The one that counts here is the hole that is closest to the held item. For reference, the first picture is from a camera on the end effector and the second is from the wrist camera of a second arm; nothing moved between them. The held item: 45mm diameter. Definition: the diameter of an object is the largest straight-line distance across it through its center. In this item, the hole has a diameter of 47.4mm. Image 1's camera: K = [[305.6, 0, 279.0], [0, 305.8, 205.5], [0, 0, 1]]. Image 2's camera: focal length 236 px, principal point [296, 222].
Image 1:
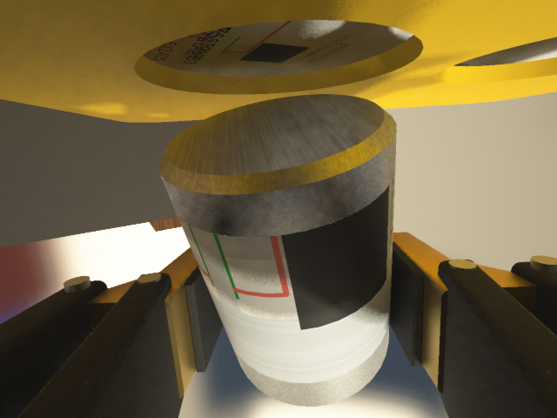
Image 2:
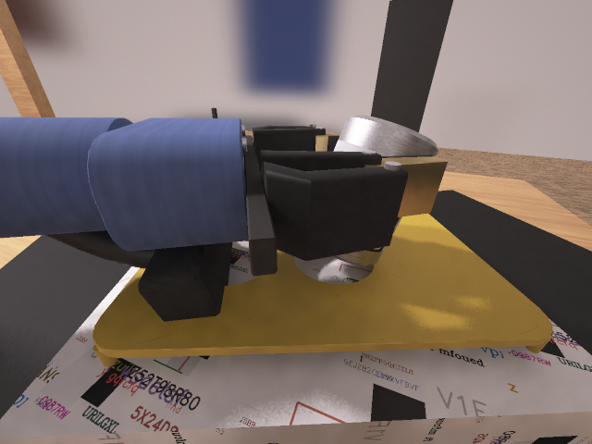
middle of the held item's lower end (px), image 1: [272, 124]
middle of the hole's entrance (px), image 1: [278, 72]
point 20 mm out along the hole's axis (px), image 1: [285, 182]
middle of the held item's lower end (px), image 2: [338, 244]
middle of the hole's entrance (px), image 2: [332, 255]
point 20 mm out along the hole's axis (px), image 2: [336, 225]
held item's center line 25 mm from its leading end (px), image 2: [357, 203]
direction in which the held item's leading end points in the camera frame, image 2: [-0.35, 0.88, 0.31]
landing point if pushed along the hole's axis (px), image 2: [336, 256]
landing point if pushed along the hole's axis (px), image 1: [268, 75]

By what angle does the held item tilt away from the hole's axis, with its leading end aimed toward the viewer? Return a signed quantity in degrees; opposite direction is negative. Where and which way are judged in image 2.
14

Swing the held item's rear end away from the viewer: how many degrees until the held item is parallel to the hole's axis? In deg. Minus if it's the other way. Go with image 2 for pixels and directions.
-14

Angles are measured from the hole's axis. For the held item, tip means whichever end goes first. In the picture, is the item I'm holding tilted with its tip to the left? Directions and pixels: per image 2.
Yes

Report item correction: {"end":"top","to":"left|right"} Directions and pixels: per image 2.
{"end":"top","to":"left"}

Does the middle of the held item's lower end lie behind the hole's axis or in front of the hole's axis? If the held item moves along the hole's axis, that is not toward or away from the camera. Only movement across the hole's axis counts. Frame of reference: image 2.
in front

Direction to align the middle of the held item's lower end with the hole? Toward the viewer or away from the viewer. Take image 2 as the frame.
away

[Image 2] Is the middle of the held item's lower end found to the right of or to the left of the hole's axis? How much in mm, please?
2.5 mm right

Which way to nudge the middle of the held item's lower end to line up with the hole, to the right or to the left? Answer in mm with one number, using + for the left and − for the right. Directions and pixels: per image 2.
2.5

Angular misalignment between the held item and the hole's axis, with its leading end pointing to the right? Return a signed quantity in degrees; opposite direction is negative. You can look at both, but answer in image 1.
-6

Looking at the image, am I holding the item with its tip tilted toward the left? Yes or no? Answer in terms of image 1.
Yes
